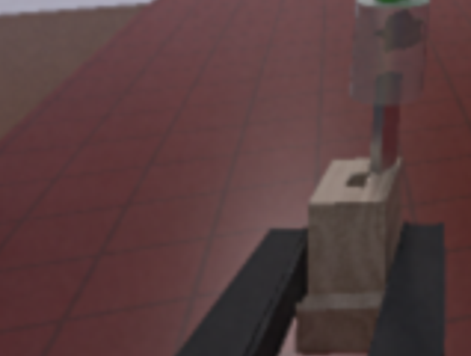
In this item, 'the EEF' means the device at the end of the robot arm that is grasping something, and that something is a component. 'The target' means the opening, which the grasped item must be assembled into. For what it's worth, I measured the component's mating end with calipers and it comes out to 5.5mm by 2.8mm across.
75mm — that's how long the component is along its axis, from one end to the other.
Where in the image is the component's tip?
[381, 168]

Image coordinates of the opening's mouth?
[357, 179]

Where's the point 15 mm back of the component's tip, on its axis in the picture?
[387, 83]

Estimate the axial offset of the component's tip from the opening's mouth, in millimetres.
0.3 mm

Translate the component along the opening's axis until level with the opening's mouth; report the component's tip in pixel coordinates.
[381, 170]

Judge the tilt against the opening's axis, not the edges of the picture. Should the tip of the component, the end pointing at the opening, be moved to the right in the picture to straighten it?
Yes

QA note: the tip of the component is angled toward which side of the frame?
Left

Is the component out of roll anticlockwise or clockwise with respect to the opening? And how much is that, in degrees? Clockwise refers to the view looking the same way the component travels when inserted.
Can't tell exactly from this view: probably between 39° clockwise and 6° anticlockwise. A closer look or another angle would help.

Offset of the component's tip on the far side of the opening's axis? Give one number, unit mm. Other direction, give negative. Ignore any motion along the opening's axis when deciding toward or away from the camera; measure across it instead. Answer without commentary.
2.3

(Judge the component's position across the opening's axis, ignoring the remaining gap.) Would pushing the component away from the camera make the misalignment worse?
Yes

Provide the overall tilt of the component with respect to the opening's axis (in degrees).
4°
